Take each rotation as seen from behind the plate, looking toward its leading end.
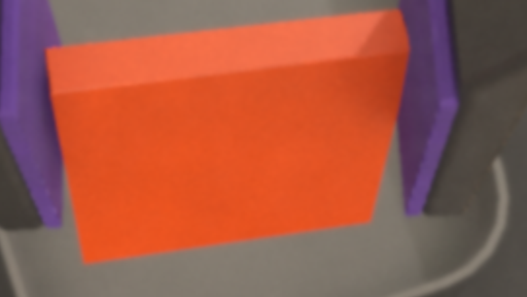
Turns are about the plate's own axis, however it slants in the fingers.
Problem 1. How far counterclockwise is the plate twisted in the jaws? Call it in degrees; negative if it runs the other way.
8
